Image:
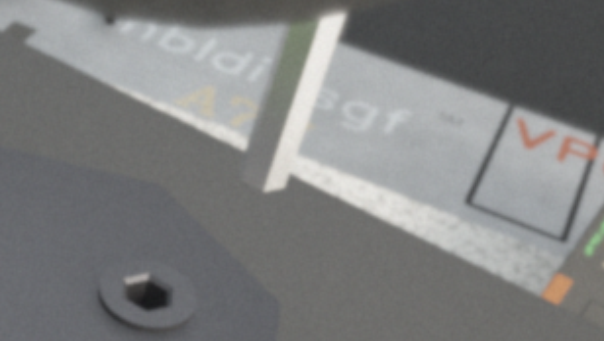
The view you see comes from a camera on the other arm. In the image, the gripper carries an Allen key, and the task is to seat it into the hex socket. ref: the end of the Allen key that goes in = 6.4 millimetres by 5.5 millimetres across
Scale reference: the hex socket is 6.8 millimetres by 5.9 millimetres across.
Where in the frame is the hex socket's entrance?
[148, 292]
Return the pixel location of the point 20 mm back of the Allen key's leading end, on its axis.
[307, 40]
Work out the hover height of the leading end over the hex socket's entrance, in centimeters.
2.05 cm
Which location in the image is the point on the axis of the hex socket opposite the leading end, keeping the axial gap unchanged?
[182, 174]
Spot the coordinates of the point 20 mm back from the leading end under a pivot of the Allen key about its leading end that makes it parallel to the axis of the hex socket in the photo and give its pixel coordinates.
[310, 40]
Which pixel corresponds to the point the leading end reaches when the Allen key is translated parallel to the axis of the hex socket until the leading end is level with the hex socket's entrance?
[220, 295]
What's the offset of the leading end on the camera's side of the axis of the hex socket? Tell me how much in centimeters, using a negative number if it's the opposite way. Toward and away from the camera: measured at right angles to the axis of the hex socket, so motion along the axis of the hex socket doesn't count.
-0.38
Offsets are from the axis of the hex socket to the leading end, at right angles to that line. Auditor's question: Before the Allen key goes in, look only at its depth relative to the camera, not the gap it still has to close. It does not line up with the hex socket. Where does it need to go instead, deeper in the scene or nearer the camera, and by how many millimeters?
Nearer the camera, 3.8 mm
